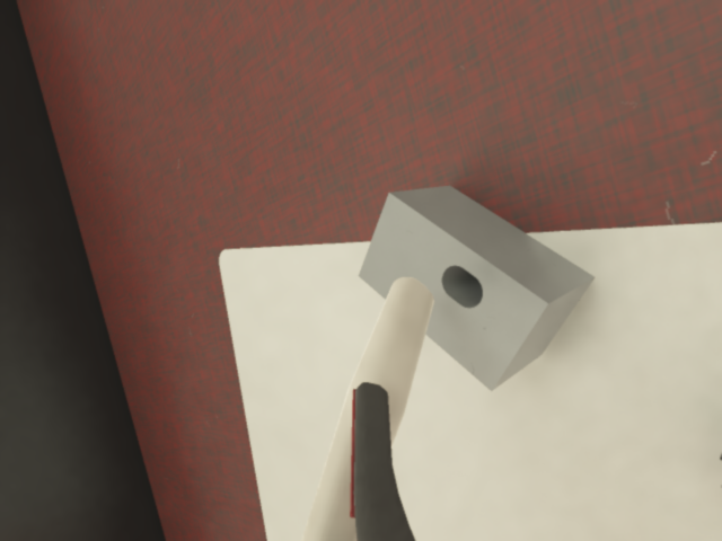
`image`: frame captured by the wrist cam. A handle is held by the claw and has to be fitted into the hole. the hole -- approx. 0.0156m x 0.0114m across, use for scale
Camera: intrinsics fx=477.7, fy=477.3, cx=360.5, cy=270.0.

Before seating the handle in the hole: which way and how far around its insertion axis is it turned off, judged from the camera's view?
clockwise 18°
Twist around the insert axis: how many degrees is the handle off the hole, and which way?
18°, clockwise
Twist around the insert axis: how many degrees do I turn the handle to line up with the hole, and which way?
18°, counterclockwise
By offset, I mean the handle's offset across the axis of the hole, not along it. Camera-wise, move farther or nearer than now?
Nearer
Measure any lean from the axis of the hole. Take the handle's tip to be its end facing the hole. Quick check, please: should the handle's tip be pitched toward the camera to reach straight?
Yes
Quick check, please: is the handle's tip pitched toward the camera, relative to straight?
No
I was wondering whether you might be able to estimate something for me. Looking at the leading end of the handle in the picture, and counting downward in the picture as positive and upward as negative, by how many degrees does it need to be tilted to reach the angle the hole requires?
+26°
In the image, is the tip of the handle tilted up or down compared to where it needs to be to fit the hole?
up
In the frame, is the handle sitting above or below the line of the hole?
Above
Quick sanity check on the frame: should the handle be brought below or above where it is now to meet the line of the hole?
Below
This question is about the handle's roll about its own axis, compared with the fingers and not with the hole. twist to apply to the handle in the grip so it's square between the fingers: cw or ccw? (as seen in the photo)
ccw
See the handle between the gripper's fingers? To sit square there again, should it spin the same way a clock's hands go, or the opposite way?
It should spin the opposite way to a clock's hands, by 17°.
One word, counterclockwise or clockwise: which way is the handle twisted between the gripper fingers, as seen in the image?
clockwise
